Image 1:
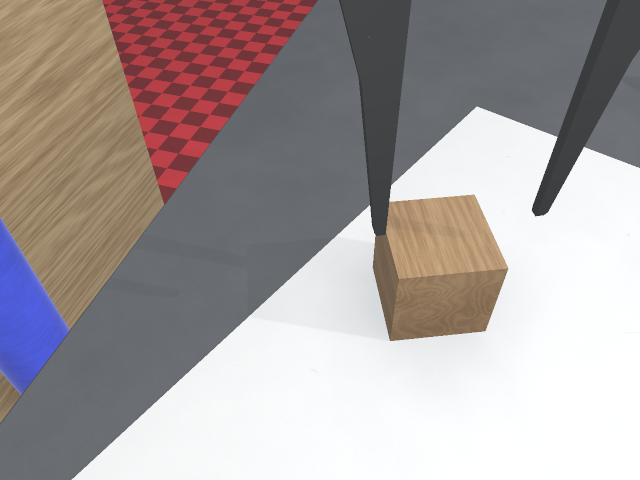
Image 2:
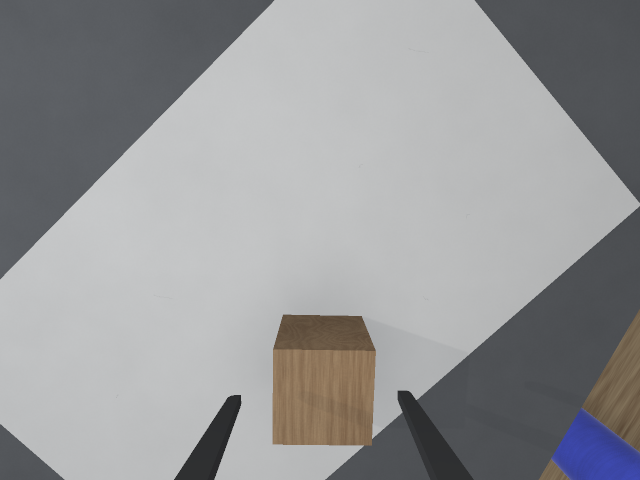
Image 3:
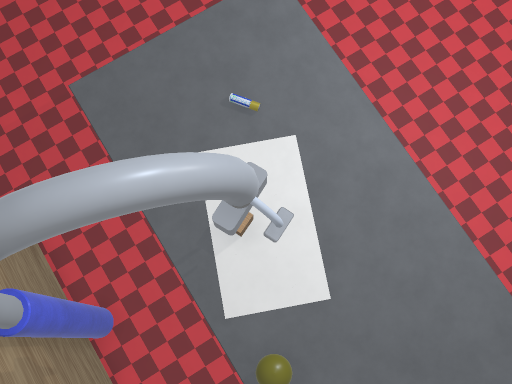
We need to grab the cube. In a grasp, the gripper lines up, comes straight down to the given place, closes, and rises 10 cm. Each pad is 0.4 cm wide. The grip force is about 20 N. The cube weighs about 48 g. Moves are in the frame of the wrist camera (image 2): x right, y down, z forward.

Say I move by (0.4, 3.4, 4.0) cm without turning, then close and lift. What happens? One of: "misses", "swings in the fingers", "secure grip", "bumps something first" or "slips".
misses
